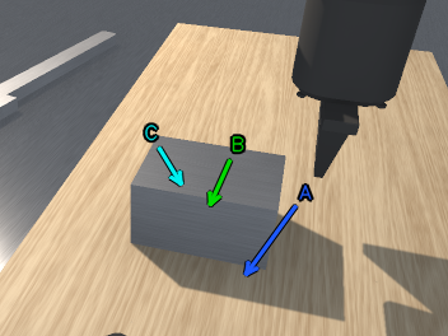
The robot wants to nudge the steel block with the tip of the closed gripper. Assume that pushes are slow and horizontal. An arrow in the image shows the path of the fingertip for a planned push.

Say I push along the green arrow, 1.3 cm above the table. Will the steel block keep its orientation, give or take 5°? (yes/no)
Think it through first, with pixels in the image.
The push goes from [229, 160] to [210, 204].
In the image, it goes mostly down.
The center of mass is at [208, 199]. Projected to the push's height, it's at [207, 209].
The push's line passes through the center of mass.
Pushing down, through the center of mass, slides it with almost no turn.
Answer: yes
